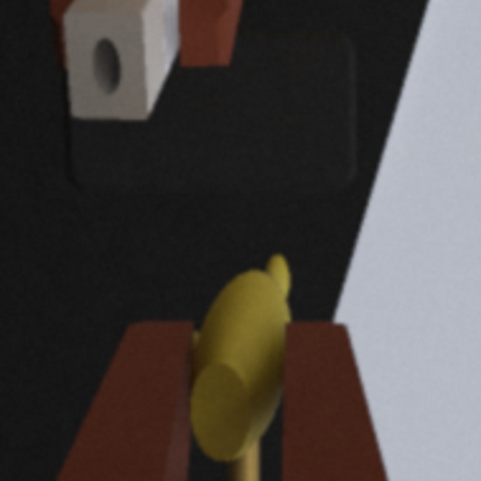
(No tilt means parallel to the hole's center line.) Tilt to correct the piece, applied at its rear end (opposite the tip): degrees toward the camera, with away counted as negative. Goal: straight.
-6°
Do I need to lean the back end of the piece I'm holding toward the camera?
No.
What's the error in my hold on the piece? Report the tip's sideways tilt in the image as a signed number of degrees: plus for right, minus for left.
6°
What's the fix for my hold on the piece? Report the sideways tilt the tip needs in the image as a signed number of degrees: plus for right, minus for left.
-6°
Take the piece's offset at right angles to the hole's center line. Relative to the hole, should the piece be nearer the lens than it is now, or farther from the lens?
Nearer
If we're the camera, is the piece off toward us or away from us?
away from us
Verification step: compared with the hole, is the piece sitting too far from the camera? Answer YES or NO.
YES
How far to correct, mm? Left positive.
22.4 mm
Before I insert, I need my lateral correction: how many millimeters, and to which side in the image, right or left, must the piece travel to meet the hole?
22.4 mm, left
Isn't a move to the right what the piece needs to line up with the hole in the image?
No
